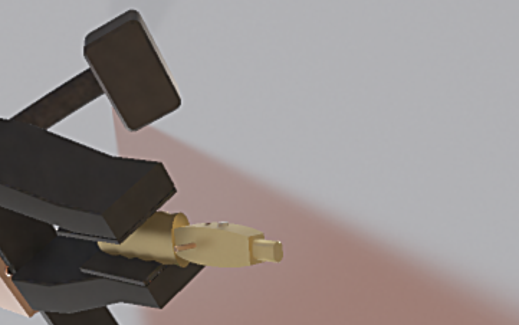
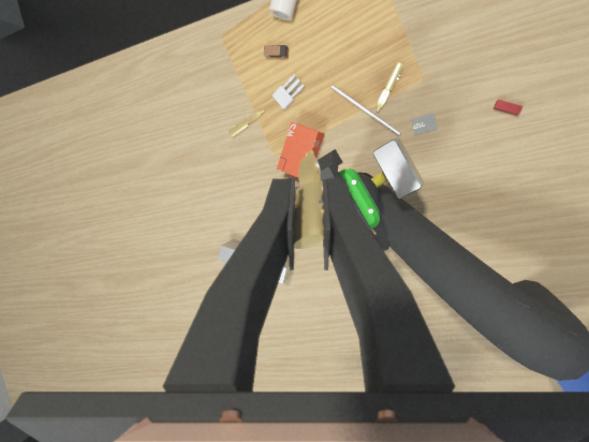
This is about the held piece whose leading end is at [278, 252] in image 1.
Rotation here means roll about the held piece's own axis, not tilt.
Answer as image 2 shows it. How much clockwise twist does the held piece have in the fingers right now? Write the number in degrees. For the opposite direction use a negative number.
-29
